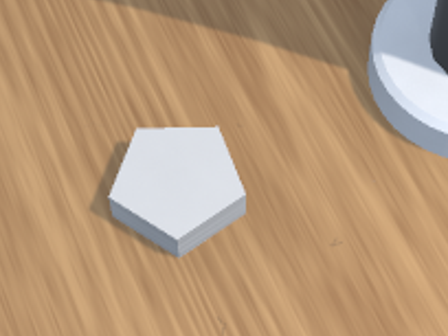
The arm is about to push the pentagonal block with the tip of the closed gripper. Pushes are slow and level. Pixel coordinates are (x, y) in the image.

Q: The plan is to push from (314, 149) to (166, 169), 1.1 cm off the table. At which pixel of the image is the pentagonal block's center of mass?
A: (178, 186)

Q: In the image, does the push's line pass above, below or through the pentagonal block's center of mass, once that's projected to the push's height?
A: Above it

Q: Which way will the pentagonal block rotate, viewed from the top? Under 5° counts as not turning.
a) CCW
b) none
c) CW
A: a
